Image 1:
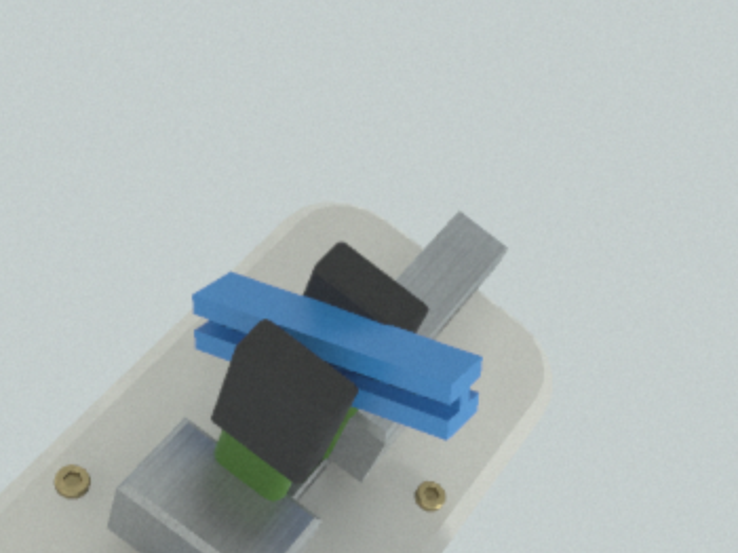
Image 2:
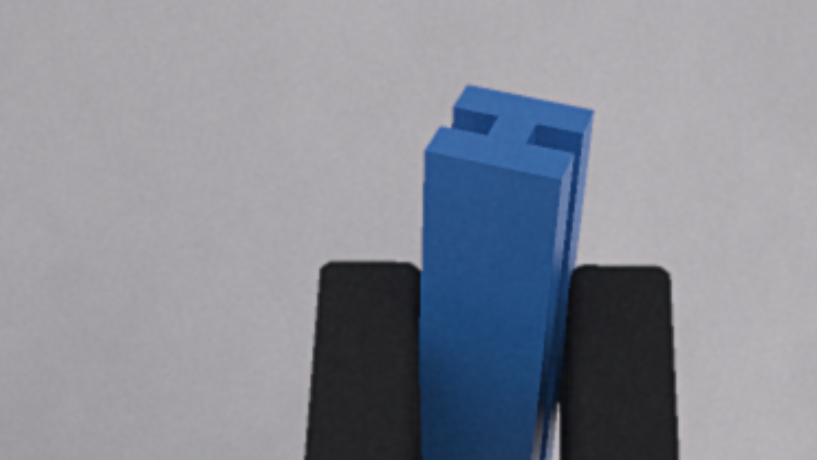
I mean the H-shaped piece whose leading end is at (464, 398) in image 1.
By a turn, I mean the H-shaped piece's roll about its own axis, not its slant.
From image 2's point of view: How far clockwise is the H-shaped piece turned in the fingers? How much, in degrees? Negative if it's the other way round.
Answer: 16

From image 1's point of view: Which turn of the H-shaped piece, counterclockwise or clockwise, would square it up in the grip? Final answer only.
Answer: Counterclockwise
